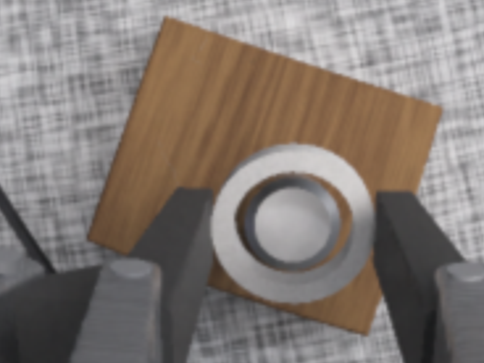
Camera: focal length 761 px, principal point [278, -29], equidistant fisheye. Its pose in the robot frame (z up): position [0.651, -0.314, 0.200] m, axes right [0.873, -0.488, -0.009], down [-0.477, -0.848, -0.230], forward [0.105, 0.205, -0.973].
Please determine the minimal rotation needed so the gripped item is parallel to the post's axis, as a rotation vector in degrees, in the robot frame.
[-11, 6, 0]
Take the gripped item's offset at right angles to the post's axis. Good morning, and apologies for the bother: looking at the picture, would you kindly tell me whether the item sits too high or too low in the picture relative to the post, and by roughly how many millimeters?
Too high, by 2.4 mm
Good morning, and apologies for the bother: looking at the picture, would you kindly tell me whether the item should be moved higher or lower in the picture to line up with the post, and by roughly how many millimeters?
Lower, by 2.4 mm
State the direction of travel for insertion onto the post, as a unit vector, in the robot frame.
[0.00, 0.00, -1.00]
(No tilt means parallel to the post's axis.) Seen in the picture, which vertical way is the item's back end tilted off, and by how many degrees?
Down, 13.1°
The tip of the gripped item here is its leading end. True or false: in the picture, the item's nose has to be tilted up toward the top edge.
False
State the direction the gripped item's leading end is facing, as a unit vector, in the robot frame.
[0.11, 0.20, -0.97]
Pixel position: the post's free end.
[292, 225]
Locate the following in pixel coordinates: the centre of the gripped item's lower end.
[293, 219]
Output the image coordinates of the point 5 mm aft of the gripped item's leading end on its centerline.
[293, 228]
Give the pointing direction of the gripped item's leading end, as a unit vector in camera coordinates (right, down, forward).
[0.01, 0.00, 1.00]
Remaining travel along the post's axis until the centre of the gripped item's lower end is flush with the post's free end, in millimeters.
Hard to tell when looking along the axis: about 9 to 24 mm. A look from the side would help.
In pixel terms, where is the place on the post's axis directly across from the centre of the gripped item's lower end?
[293, 232]
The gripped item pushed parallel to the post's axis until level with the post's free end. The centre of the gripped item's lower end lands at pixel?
[292, 213]
